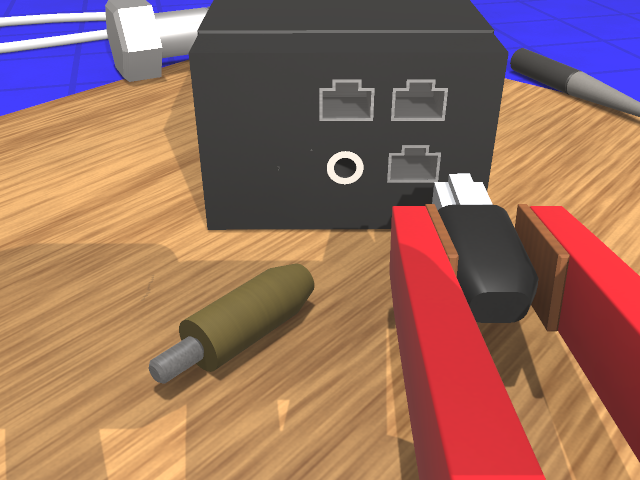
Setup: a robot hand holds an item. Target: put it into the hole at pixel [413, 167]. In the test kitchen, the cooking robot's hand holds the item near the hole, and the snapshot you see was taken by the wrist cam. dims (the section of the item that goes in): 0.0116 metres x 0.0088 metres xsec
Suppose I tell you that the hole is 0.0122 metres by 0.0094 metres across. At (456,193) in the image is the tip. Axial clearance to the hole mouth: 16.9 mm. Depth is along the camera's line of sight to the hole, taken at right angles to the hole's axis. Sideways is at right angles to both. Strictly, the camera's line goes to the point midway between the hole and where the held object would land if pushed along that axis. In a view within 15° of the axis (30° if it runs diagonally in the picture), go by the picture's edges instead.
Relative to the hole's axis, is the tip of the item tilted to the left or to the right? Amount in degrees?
0.0 degrees

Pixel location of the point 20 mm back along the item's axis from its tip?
(473,237)

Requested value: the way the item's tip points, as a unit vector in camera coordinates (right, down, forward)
[-0.01, -0.54, 0.84]

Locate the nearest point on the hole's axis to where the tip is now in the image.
(422,198)

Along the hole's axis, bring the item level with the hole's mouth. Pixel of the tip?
(445,162)

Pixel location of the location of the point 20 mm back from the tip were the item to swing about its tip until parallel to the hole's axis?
(473,237)
